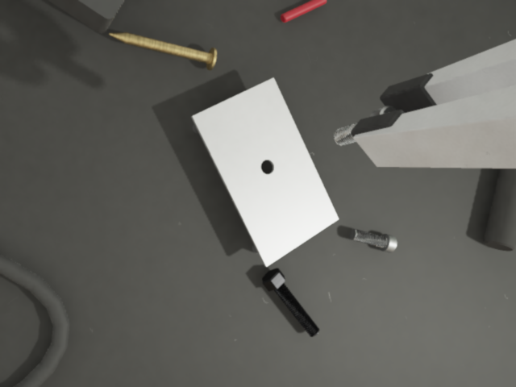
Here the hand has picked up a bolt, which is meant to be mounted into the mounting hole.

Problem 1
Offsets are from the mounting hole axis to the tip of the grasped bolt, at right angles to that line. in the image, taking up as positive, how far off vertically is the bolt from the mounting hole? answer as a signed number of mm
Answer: +5.2 mm
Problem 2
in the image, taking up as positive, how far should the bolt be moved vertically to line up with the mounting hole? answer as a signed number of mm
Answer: -5.2 mm
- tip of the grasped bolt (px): (340, 137)
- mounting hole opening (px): (267, 167)
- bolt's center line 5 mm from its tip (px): (349, 134)
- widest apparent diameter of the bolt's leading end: 17 px
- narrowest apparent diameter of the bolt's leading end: 13 px
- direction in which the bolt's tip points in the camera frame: [-0.48, 0.11, 0.87]
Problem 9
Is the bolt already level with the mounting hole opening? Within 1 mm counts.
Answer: no
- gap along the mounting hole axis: 57.7 mm
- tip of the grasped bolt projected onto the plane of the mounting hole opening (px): (264, 155)
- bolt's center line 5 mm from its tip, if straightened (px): (348, 135)
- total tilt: 5 degrees
